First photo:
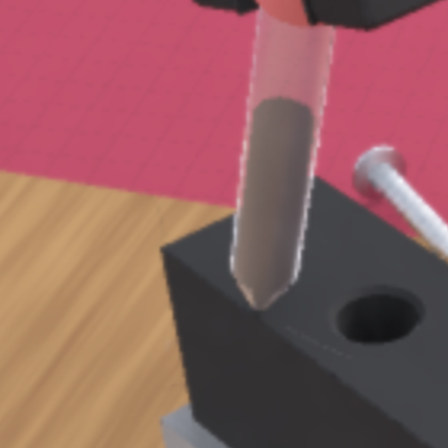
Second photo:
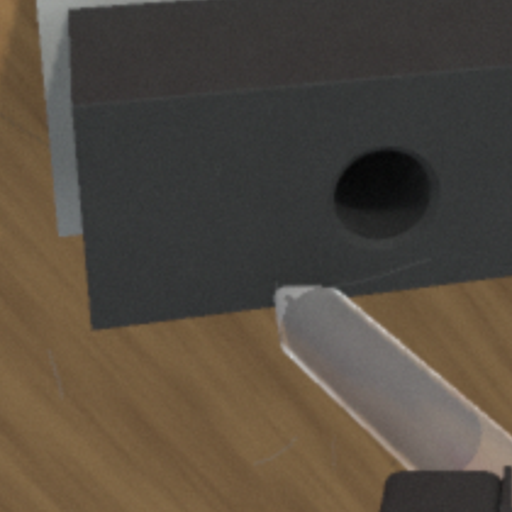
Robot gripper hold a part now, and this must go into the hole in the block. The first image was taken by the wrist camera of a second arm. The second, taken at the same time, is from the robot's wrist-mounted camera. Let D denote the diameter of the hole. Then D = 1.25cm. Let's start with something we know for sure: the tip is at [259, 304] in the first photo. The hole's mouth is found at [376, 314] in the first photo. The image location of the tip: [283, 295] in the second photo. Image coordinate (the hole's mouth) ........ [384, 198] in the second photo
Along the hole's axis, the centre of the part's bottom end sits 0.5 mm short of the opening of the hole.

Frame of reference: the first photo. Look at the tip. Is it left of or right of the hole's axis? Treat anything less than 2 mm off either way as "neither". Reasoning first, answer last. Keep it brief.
Tip at [259, 304], hole at [376, 314]
Gap along the axis ≈ 0.5 mm
Pushed straight in, it lands at [260, 307]
Its miss has a component of 114.7 px left
Scale that way ≈ 6.76 px/mm
Offset = 114.7 / 6.76 = 17.0 mm
Final answer: Left
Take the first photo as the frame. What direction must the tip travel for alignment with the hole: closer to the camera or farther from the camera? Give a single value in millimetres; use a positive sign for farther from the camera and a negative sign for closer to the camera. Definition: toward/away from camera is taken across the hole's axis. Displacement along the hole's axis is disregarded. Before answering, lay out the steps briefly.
The first photo: tip at [259, 304], hole at [376, 314]
The second photo: tip at [283, 295], hole at [384, 198]
Let g be the gap along the axis, d the offset away from the first photo's camera, and s the offset to the right in the first photo
s ≈ -17.0 mm
In the first photo it looks 3.0 mm out along the axis: 0.8 g + 0.6 d + 0.02 s = 3.0
In the second photo it looks 6.0 mm out along the axis: 0.46 g - 0.7 d - 0.54 s = 6.0
Solving: g = 0.5 mm, d = 4.9 mm
Final answer: -4.9
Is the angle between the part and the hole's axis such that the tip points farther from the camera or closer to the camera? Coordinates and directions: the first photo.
Farther
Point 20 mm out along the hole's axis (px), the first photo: [364, 203]
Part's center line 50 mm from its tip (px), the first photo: [290, 68]
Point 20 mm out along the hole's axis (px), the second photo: [415, 271]
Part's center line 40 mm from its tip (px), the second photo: [448, 443]
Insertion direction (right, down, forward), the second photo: [-0.29, -0.31, 0.90]
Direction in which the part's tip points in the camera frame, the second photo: [-0.59, -0.26, 0.76]
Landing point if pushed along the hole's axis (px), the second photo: [282, 293]
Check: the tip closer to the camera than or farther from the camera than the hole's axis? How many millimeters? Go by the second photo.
Farther, 7.8 mm
